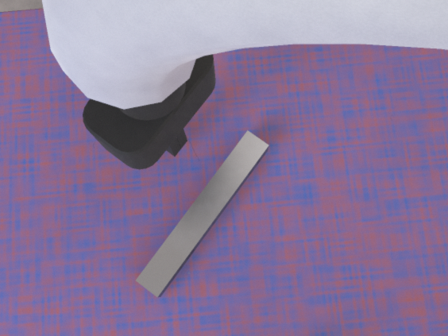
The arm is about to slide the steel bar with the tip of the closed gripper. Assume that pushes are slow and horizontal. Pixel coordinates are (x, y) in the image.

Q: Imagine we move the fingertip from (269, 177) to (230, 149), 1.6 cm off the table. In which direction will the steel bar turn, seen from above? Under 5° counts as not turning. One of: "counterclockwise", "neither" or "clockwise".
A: counterclockwise
